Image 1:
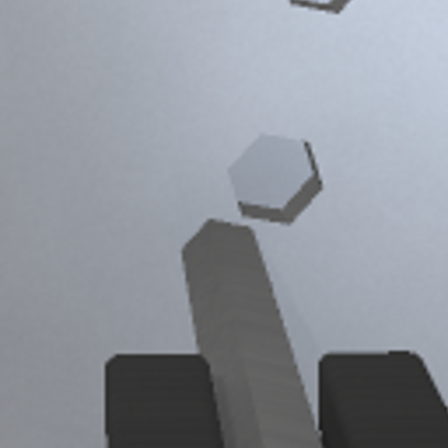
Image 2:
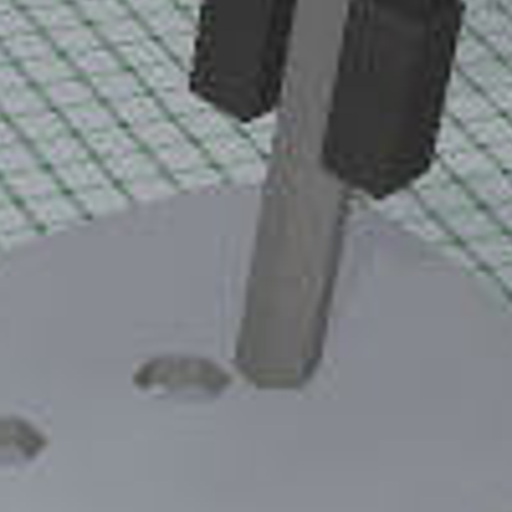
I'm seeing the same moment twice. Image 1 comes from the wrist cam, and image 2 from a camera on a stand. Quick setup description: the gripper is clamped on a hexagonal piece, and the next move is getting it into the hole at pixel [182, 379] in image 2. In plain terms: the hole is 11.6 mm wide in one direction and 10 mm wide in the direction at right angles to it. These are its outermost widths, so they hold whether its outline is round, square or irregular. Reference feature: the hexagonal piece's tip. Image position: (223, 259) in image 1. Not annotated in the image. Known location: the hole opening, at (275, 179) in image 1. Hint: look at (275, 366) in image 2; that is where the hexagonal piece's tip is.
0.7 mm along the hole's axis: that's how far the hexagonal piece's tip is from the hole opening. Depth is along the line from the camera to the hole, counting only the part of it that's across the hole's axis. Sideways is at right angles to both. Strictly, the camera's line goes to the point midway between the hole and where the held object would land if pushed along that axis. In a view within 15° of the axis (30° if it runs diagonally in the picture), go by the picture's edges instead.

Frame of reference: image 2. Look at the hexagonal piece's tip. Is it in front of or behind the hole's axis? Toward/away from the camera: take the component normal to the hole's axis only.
Behind
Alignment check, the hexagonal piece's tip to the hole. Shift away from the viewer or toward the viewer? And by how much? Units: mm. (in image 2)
Toward, 3.2 mm
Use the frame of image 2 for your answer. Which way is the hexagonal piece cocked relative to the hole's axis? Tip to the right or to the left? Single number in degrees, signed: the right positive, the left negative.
-3
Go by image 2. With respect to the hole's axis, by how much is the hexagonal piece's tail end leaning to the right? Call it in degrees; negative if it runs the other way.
3
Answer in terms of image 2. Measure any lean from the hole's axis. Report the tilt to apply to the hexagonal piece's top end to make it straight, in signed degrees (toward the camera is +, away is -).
-5°
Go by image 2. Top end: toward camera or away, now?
toward
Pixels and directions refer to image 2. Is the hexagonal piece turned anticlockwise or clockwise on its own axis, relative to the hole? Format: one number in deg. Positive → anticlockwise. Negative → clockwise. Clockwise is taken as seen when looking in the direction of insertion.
1
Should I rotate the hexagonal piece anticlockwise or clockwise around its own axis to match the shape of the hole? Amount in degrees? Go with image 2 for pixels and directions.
Clockwise, 1 degree
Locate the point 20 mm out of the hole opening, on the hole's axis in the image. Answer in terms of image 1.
(328, 265)
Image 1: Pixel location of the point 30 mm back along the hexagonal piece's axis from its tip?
(261, 412)
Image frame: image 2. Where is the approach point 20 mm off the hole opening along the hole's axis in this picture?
(197, 221)
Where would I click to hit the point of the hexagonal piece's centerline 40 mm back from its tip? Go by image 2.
(333, 60)
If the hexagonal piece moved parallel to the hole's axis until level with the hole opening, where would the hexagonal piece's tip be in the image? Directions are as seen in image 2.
(275, 371)
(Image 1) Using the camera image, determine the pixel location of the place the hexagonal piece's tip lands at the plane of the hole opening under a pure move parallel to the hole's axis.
(222, 256)
